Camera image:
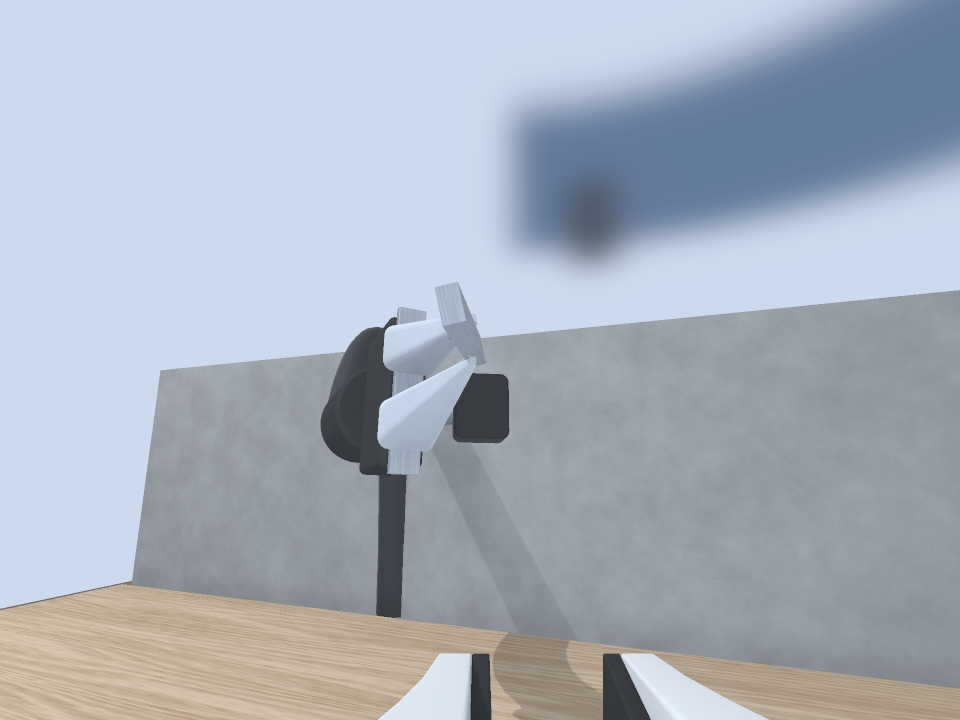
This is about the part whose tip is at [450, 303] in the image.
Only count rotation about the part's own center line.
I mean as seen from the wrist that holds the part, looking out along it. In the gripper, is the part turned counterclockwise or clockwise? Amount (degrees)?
clockwise, 12°
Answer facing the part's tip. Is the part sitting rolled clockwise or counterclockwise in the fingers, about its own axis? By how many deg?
counterclockwise, 12°
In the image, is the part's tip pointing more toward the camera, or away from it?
toward
